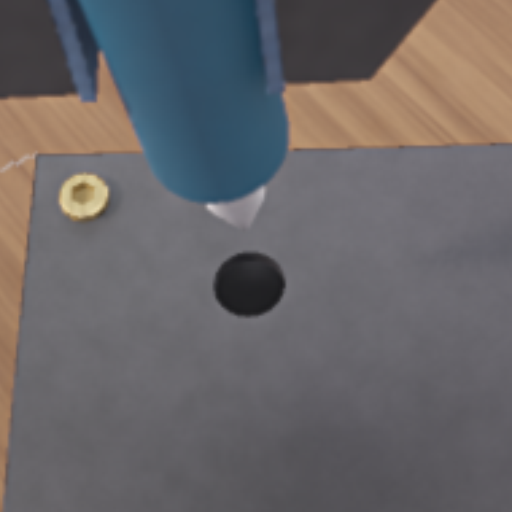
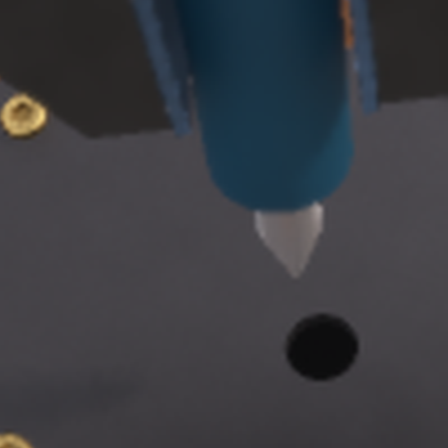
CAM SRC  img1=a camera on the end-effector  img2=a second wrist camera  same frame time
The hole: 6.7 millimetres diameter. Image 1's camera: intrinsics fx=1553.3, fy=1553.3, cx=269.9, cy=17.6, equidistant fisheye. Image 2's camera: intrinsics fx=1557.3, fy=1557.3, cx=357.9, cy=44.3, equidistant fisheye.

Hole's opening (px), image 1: [249, 284]
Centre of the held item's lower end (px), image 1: [245, 226]
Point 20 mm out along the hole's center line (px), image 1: [229, 180]
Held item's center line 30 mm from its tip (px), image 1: [191, 56]
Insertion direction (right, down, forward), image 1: [0.07, 0.57, 0.82]
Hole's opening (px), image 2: [321, 347]
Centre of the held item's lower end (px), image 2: [296, 273]
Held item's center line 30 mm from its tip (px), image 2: [265, 46]
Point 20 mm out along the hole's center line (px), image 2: [298, 247]
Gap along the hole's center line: 14 mm
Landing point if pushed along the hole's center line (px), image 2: [312, 339]
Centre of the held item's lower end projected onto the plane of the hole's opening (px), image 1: [257, 292]
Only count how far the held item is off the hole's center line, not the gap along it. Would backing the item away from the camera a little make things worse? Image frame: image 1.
No
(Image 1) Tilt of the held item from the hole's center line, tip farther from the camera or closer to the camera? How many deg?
Farther, 4°
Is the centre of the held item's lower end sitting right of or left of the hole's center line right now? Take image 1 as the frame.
Right
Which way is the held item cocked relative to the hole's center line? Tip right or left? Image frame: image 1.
Right
